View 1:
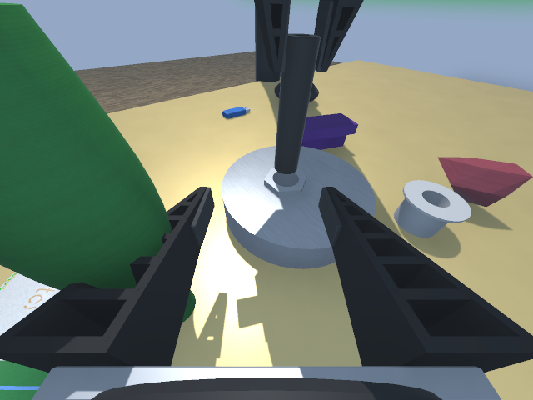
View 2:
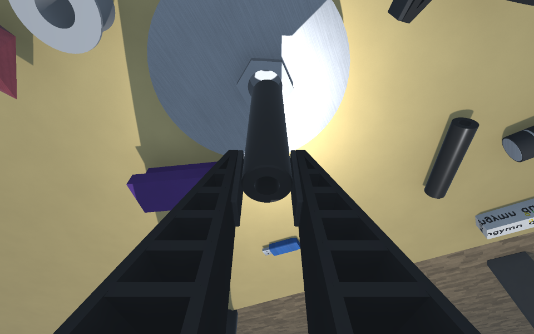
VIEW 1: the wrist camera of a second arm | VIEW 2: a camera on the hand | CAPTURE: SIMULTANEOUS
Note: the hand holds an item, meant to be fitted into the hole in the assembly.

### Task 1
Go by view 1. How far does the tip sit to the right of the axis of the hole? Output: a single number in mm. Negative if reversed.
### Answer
-1.2
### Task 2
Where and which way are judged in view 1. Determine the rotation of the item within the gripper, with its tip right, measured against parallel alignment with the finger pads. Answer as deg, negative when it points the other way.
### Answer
0
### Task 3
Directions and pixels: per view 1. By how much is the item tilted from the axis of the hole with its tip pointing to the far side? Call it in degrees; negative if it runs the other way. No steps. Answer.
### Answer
0
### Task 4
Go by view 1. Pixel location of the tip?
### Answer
(285, 167)
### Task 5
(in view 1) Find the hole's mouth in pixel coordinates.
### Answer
(285, 178)
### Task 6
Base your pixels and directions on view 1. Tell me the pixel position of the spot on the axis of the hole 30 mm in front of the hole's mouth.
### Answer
(289, 148)
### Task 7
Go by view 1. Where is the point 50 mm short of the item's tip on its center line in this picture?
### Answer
(293, 105)
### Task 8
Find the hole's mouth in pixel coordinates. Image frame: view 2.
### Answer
(265, 87)
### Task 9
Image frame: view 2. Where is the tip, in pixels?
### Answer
(267, 94)
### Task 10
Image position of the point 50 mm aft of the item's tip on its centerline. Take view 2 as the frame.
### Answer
(267, 136)
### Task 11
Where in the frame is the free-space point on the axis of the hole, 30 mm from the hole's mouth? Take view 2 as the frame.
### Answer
(264, 106)
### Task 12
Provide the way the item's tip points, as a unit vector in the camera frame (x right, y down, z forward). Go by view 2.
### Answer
[0.00, -0.63, 0.78]
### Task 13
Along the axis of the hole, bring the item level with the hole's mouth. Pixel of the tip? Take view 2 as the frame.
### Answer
(267, 87)
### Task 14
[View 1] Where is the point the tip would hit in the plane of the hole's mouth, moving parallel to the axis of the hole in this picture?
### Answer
(284, 178)
